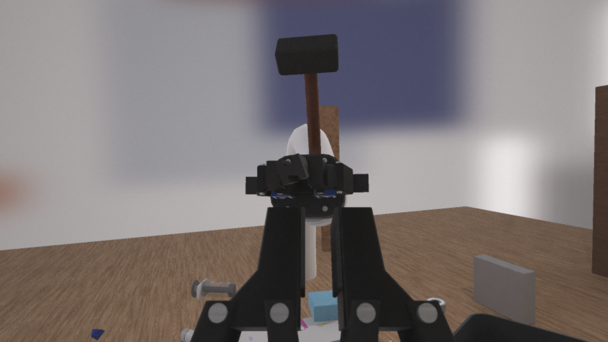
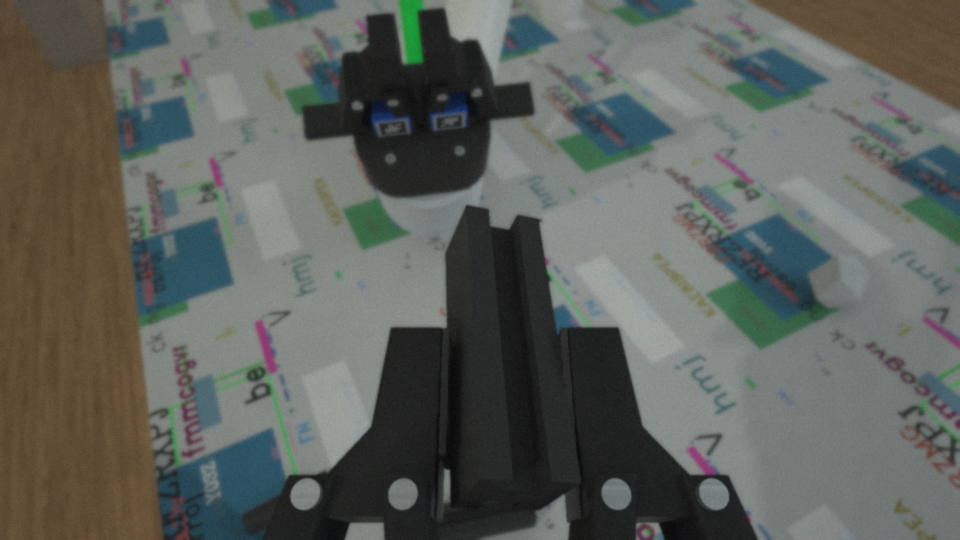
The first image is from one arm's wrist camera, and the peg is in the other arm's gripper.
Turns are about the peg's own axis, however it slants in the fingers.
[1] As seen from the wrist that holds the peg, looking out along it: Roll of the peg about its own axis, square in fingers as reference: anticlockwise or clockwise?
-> Clockwise
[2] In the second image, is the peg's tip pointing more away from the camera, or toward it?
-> Away
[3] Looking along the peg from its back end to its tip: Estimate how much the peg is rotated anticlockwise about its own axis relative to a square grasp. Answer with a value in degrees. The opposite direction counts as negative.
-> -18.5
